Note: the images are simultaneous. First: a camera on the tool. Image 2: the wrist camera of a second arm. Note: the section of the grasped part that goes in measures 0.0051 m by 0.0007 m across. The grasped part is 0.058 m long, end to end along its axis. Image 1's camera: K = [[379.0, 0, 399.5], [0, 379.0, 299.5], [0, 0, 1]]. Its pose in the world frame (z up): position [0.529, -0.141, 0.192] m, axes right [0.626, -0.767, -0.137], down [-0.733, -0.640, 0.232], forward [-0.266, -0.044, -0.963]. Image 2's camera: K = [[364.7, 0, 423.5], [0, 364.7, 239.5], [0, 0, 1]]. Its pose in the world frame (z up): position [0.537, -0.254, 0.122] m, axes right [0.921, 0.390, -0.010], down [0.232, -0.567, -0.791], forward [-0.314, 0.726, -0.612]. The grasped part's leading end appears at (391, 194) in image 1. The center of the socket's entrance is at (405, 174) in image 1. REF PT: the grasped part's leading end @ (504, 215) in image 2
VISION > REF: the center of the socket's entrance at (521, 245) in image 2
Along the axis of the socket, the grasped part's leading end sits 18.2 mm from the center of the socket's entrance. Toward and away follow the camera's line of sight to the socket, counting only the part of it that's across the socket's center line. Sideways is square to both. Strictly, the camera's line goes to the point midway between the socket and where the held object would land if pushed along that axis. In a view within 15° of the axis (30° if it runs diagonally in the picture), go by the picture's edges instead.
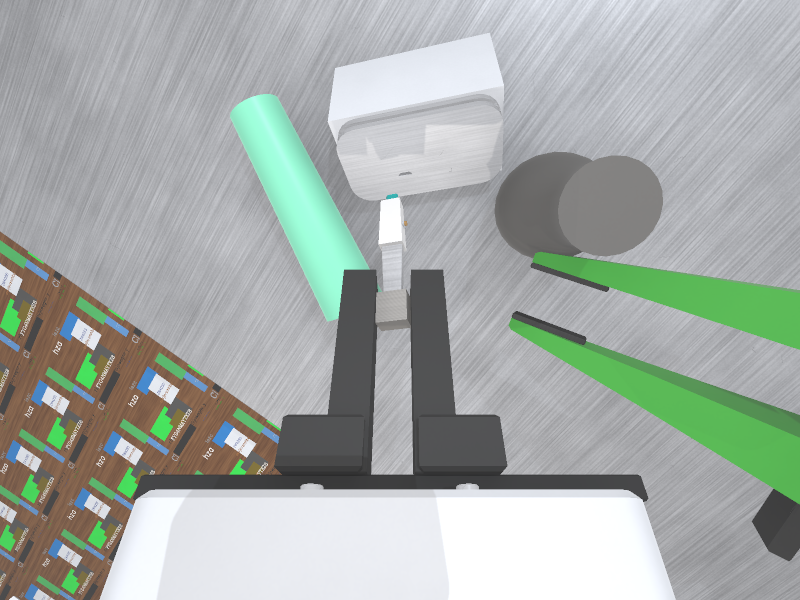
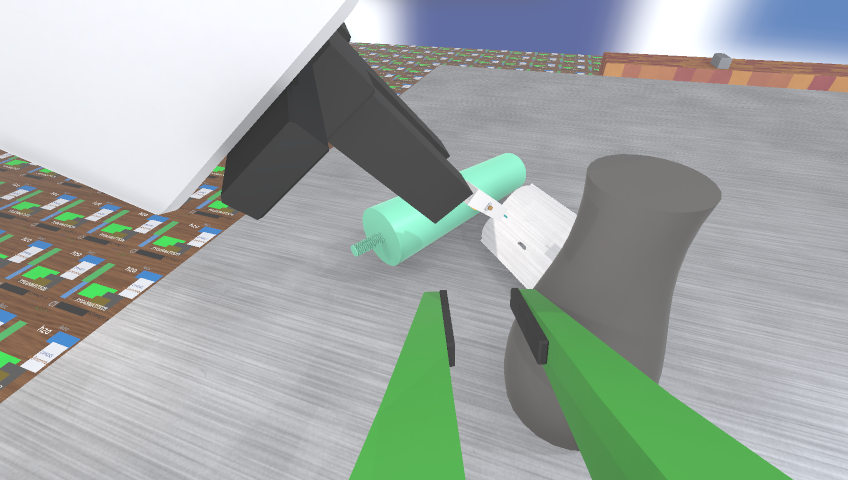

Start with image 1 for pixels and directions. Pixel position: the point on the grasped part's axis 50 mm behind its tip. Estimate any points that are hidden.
(393, 303)
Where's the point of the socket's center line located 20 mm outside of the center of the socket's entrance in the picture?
(405, 205)
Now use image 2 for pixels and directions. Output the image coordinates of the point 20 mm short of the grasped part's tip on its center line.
(476, 198)
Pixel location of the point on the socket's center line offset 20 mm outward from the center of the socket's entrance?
(500, 228)
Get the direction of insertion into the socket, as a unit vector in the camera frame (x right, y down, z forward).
[0.64, 0.38, 0.67]
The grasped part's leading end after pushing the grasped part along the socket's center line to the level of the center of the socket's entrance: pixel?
(523, 231)
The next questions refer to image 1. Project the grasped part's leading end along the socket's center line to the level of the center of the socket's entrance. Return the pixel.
(392, 166)
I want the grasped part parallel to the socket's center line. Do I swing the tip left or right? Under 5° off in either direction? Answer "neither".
neither
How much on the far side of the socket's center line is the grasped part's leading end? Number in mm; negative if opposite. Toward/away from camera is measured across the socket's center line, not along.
-4.3
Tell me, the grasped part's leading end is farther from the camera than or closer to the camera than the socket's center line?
Closer
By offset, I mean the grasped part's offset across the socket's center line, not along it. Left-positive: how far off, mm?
5.8 mm
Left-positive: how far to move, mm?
-5.8 mm
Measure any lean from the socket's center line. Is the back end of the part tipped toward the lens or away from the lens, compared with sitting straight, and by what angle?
Away from the lens, 6°
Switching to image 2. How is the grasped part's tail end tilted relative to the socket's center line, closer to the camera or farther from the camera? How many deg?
Farther, 1°
